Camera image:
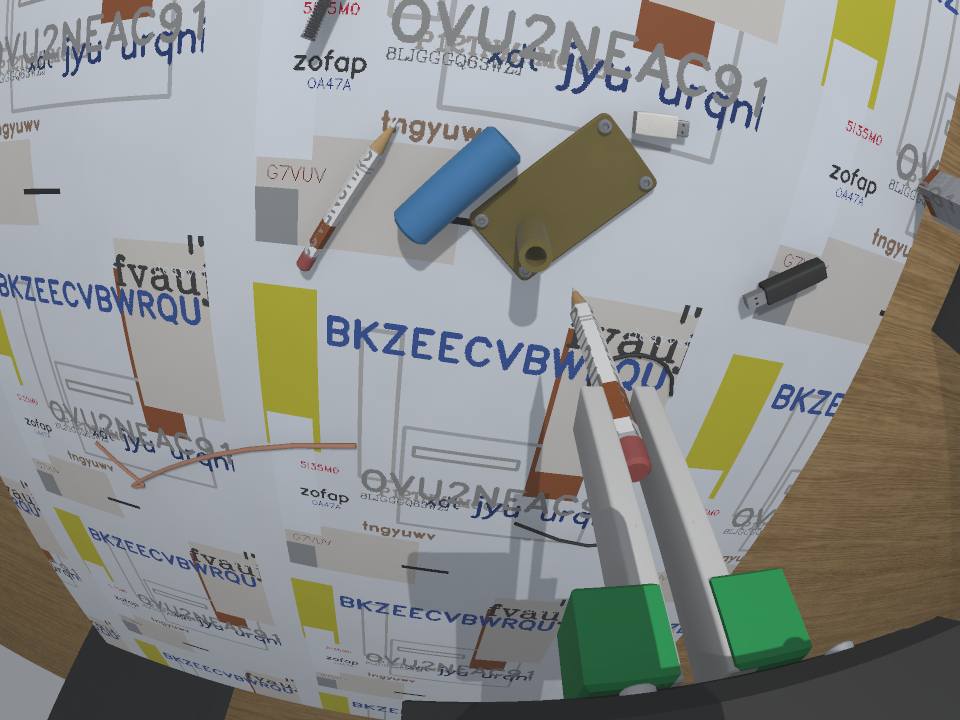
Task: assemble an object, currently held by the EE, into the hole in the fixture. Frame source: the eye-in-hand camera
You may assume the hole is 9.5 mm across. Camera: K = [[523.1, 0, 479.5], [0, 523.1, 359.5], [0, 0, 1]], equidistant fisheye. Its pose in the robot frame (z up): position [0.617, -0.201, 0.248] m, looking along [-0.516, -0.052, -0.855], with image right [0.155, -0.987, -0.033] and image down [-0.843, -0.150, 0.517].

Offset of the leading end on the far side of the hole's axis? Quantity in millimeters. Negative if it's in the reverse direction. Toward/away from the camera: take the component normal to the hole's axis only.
4.6
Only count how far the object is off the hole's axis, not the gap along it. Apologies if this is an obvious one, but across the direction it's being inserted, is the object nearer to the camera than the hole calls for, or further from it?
further
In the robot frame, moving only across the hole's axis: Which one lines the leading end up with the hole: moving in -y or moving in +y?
+y
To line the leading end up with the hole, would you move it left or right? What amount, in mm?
Left, 11.5 mm
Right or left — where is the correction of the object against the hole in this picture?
Left
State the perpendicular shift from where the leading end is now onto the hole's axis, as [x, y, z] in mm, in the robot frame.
[-0.8, 12.4, 0.0]
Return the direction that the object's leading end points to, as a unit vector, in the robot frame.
[0.05, 0.05, -1.00]
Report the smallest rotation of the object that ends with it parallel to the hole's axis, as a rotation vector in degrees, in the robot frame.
[-3, 3, 0]
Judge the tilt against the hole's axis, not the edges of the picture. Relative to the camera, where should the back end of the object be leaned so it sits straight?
Toward the camera
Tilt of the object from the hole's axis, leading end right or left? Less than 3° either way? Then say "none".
none
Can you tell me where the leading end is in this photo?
[573, 288]
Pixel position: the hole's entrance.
[535, 256]
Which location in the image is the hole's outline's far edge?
[538, 266]
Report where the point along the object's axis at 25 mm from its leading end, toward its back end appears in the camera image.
[585, 321]
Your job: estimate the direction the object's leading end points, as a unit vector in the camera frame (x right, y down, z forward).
[-0.01, -0.57, 0.82]
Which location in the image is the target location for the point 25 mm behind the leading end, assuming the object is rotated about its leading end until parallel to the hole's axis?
[582, 317]
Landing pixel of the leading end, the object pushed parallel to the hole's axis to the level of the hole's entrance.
[564, 259]
